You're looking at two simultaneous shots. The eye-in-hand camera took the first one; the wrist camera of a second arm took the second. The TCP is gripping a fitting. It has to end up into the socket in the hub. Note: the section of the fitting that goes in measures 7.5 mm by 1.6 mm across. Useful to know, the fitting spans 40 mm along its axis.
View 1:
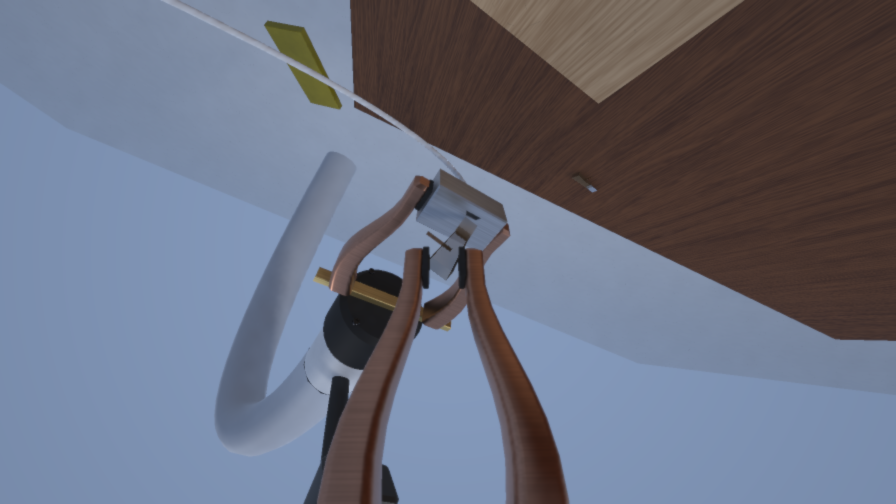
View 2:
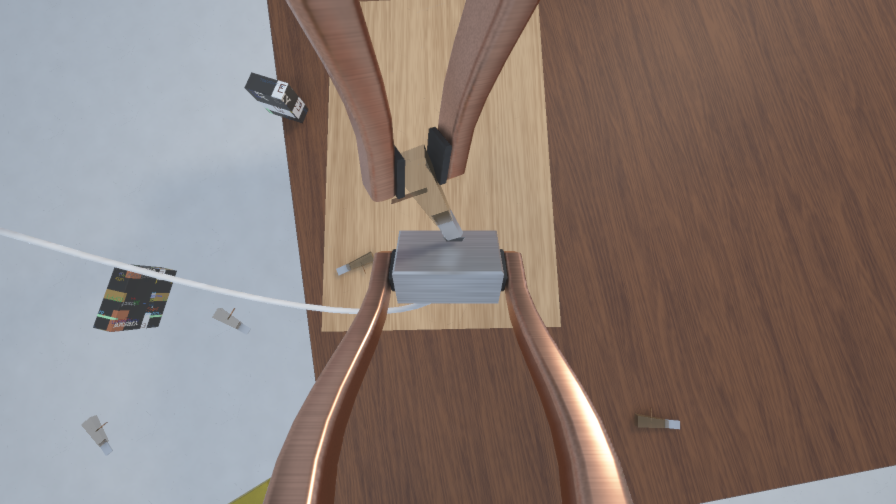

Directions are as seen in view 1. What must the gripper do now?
Swing the fitting's rear end 22° right and 7° away from the camera, pivoting on its tip. Twist it 2° clockwise, as seen from its rear end. Shift the fitting 1.2 mm right and 1.5 mm towards the camera. Then guide it straight in.
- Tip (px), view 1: [470, 222]
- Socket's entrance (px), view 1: [472, 216]
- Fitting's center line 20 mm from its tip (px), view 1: [456, 243]
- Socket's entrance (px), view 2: [454, 239]
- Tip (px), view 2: [454, 237]
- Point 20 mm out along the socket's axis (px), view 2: [454, 197]
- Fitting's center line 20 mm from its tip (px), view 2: [434, 202]
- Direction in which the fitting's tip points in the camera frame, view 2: [0.35, 0.55, 0.76]
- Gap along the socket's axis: 2.8 mm
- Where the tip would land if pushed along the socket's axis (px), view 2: [454, 242]
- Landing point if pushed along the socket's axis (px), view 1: [470, 219]
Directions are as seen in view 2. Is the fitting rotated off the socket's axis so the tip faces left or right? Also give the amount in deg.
20° right
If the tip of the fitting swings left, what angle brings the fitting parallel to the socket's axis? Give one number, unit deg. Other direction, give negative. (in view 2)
20
